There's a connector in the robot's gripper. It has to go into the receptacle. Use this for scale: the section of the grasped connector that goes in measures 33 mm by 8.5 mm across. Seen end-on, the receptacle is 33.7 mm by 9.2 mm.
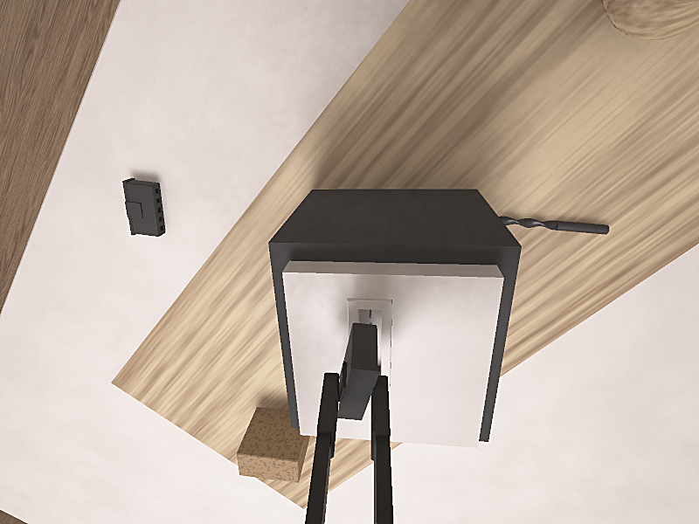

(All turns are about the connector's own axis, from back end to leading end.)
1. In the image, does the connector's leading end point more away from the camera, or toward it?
Away
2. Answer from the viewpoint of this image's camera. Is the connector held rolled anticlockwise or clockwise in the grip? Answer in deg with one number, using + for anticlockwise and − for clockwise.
-7
